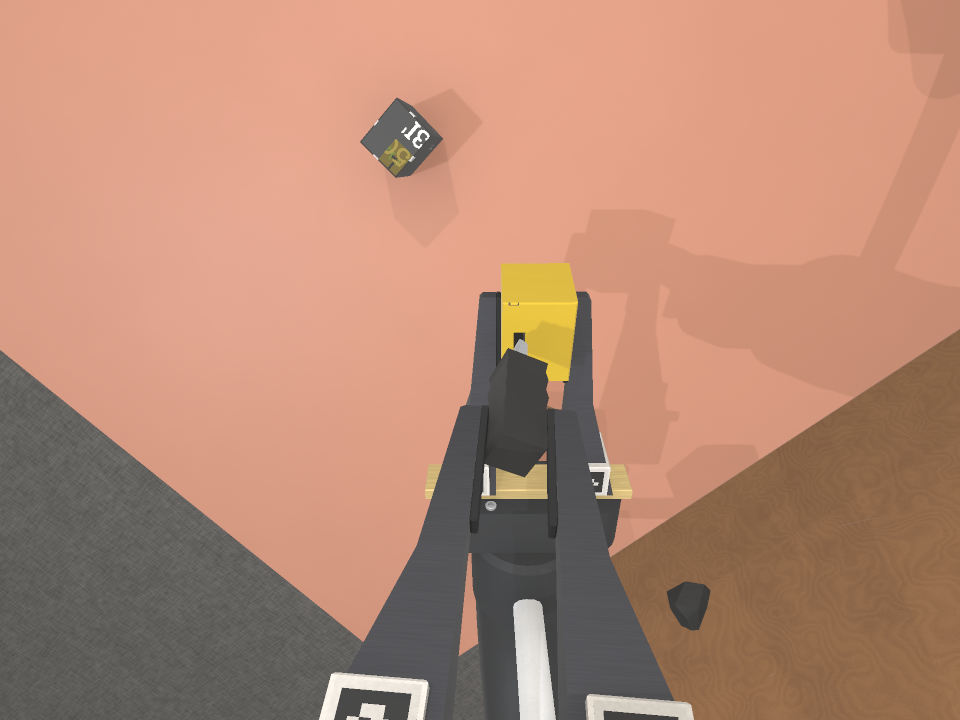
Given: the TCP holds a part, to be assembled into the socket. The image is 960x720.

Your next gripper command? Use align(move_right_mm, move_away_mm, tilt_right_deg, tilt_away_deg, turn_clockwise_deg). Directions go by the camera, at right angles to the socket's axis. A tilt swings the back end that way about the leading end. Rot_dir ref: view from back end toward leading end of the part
align(0.0, 3.1, 4, 0, -24)
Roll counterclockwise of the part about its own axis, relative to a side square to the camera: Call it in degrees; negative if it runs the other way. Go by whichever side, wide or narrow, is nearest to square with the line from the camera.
-24
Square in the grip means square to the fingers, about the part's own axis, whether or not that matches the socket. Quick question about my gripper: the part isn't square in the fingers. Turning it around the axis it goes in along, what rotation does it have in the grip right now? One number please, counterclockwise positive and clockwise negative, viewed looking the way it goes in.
-24°
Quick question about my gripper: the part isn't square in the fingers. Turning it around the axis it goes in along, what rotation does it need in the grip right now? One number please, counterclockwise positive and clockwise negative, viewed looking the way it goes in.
24°
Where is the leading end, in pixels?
[519, 342]
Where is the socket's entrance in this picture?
[519, 341]
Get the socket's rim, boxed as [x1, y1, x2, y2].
[513, 332, 525, 350]
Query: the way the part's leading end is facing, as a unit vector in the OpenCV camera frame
[0.08, -0.65, 0.76]
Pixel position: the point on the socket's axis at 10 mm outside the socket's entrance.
[520, 359]
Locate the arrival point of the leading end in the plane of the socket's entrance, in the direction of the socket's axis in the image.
[518, 334]
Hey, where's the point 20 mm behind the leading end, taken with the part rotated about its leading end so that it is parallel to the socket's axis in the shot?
[521, 382]
